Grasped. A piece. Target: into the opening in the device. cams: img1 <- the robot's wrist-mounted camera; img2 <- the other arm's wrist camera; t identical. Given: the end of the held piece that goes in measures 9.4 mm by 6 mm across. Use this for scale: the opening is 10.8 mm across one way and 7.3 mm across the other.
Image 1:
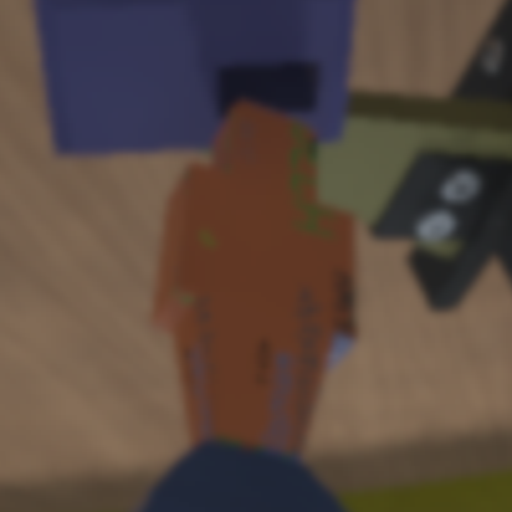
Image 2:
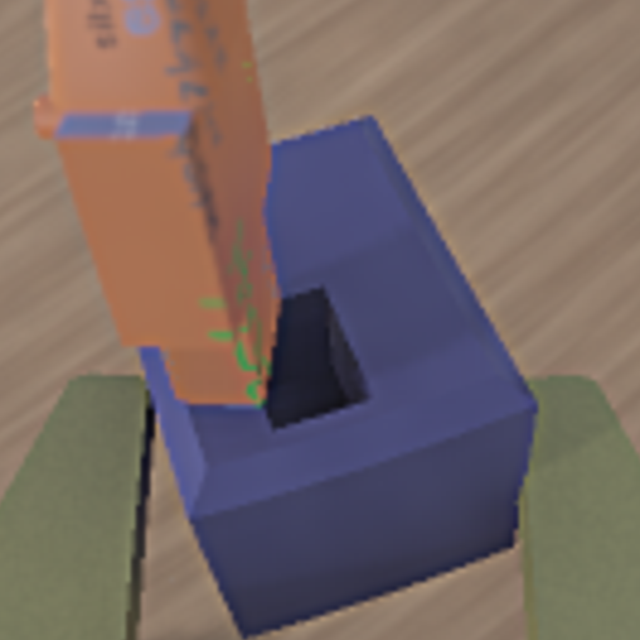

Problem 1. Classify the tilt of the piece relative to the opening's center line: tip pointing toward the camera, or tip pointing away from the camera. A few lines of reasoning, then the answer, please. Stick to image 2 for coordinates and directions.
If it were straight, the piece would be seen about 34° from end-on
It's seen about 42° from end-on
Its back end leans 42 - 34 = 8° away from the camera, so its tip points toward the camera
Final answer: Toward

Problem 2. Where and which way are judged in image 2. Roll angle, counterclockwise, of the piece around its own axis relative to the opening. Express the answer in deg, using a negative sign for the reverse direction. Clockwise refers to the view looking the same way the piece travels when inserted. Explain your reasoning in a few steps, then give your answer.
Across its tip, its midline runs from (201, 364) to (267, 365)
Matched to the opening, that would run from (201, 373) to (266, 355)
So it's rolled about 23° clockwise
Final answer: -23

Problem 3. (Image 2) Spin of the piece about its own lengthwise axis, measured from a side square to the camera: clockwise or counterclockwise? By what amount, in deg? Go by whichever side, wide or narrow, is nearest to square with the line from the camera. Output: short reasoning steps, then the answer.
Across its tip, its midline runs from (201, 364) to (267, 365)
Square to the camera, that would run from (201, 372) to (267, 357)
So it's rolled about 19° clockwise
Final answer: Clockwise, 19°

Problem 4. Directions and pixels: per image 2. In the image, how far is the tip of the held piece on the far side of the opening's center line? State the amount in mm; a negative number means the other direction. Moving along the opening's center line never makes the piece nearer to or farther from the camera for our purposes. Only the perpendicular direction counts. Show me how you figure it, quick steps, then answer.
Image 2: tip at (234, 364), opening at (299, 355)
Image 1: tip at (265, 125), opening at (268, 89)
Let g be the gap along the axis, d the offset away from image 2's camera, and s the offset to the right in image 2
s ≈ -4.6 mm
In image 2 it looks 0.0 mm out along the axis: 0.55 g + 0.83 d + 0.04 s = 0.0
In image 1 it looks 3.8 mm out along the axis: 0.69 g - 0.2 d - 0.7 s = 3.8
Solving: g = 0.8 mm, d = -0.3 mm
Final answer: -0.3

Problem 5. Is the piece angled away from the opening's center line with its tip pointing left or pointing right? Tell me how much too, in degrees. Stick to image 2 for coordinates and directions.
Right, 1°

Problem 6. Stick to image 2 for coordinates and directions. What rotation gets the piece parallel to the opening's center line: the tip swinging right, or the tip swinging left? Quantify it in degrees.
Left, 1°
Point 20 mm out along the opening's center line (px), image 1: (292, 234)
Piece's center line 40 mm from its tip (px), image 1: (247, 452)
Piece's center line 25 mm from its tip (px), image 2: (164, 77)
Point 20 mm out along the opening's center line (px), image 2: (269, 169)
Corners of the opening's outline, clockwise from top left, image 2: (229, 313), (323, 286), (374, 398), (272, 430)
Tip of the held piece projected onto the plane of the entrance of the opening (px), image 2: (235, 370)
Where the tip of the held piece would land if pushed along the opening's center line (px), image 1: (264, 120)

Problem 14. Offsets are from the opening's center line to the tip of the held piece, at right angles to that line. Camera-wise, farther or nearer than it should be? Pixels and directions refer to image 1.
Farther

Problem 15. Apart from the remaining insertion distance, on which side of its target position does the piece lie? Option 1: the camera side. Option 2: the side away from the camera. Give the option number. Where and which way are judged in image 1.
2

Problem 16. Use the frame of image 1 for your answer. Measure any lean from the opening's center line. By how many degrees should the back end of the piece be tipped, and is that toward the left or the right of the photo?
8°, toward the right.

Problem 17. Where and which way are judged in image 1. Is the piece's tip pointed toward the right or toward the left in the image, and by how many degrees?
Toward the right, 8°
